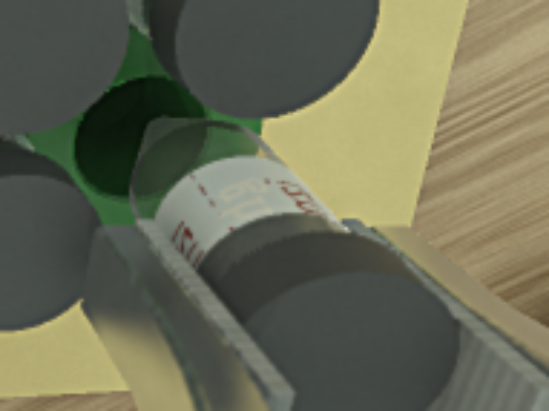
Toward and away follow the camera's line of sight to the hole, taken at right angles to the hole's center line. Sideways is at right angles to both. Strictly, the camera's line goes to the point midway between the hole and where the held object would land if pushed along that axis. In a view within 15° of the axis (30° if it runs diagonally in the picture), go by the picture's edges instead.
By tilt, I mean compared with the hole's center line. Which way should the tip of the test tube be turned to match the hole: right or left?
Left
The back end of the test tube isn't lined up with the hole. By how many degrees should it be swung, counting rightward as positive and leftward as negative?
+4.3°
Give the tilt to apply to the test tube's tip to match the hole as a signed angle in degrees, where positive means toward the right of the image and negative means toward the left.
-4.3°
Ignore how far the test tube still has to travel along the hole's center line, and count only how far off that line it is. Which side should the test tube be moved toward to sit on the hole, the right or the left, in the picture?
left
